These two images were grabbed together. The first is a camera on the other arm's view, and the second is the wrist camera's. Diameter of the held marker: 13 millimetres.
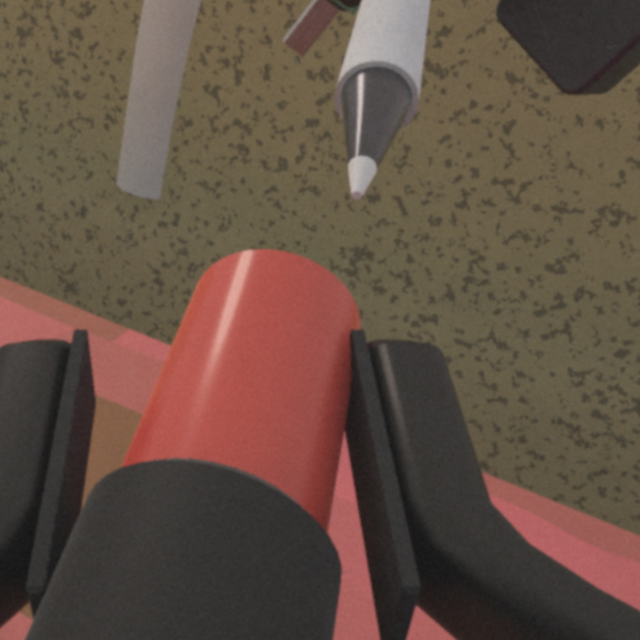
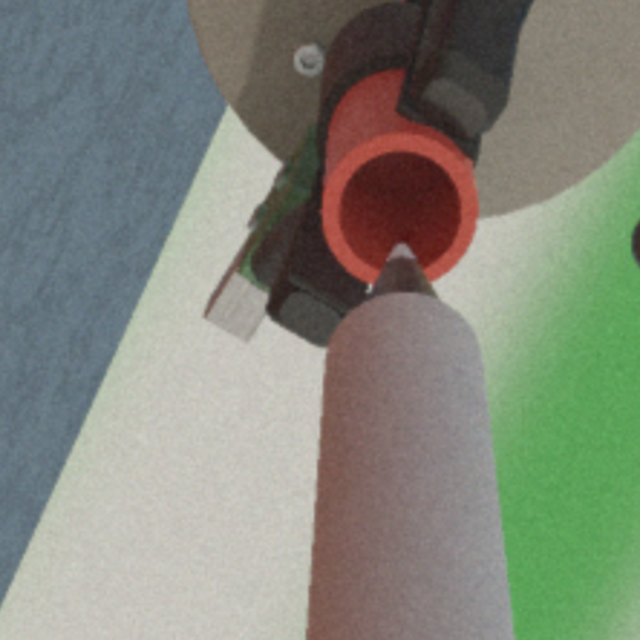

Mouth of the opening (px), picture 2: (400, 213)
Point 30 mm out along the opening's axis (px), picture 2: (402, 317)
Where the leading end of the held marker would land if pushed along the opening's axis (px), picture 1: (324, 351)
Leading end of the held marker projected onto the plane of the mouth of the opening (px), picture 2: (398, 154)
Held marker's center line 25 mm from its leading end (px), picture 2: (403, 355)

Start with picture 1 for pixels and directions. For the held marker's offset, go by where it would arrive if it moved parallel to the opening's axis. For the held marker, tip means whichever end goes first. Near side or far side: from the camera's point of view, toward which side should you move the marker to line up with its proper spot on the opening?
Near side
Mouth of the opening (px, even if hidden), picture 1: (275, 317)
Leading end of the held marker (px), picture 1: (356, 195)

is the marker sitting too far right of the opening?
yes

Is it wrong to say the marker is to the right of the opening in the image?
No

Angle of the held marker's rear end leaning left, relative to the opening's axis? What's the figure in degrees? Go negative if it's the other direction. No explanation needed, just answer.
0
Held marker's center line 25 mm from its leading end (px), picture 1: (374, 107)
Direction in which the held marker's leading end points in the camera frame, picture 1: [-0.25, 0.58, -0.78]
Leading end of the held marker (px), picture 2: (401, 250)
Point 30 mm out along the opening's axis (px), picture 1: (318, 165)

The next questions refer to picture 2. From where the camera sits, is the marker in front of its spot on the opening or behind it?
in front

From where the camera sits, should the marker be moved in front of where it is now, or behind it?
behind
